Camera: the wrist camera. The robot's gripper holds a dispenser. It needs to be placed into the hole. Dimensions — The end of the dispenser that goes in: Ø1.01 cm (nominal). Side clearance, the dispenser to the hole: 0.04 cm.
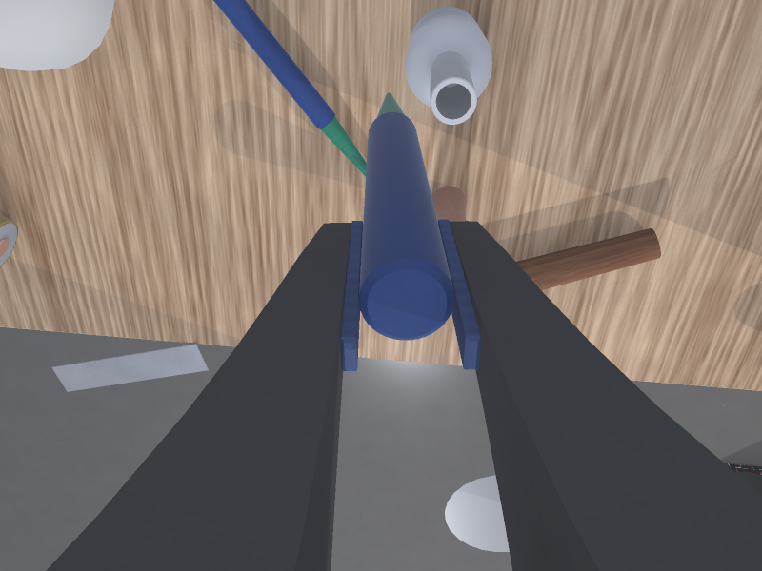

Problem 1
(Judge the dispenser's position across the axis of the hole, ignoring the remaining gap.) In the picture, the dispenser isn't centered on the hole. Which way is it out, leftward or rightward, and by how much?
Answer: Leftward, 20 mm
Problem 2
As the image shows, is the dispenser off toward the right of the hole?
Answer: No
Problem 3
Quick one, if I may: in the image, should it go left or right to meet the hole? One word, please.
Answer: right
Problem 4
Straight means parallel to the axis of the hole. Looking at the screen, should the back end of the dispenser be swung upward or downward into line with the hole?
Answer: downward
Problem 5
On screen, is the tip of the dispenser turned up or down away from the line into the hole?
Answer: down
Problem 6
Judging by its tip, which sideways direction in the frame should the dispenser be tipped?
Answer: Right
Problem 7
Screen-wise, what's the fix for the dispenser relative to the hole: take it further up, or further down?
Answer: Take it further down on the screen.
